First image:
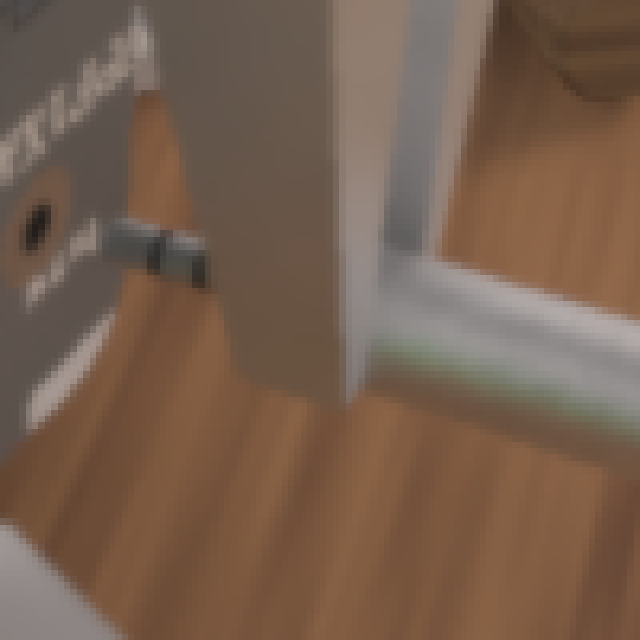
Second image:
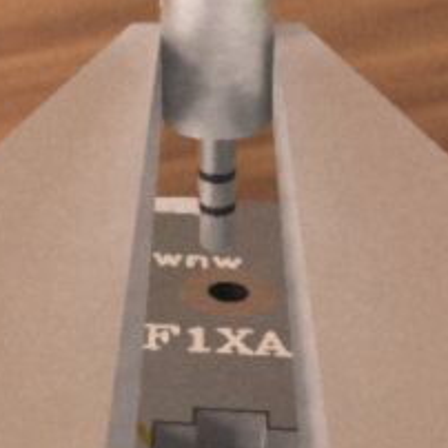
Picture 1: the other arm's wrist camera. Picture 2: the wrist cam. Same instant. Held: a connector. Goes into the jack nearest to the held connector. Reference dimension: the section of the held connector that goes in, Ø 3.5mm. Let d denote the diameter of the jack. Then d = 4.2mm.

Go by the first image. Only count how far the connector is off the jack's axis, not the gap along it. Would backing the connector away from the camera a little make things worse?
Yes

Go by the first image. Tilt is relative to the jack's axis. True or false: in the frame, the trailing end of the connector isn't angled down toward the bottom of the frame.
True

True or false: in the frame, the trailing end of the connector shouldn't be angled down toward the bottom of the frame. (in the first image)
False

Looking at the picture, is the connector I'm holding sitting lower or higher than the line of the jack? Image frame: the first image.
higher

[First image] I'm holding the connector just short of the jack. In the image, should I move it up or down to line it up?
down

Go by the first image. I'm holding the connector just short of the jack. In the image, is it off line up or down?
up
